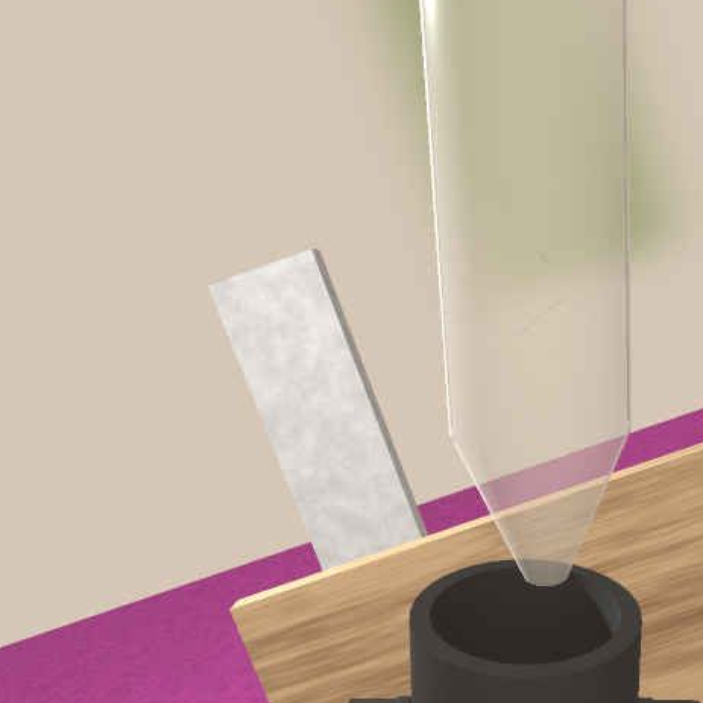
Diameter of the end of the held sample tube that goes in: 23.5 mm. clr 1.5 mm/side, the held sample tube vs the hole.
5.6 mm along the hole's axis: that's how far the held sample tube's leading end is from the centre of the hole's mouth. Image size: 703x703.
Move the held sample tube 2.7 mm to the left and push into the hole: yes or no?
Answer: No. Swing the held sample tube's tail end 3° to the right, pivoting on its tip. Then make that move, and guide it straight in.
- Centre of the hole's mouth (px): (525, 609)
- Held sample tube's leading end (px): (546, 575)
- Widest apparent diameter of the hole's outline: 192 px
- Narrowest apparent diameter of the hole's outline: 97 px
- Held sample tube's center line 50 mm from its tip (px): (531, 197)
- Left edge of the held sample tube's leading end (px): (524, 576)
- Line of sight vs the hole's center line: 61°
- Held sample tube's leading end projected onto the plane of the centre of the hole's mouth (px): (545, 612)
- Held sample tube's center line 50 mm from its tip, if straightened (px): (551, 197)
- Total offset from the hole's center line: 2.8 mm
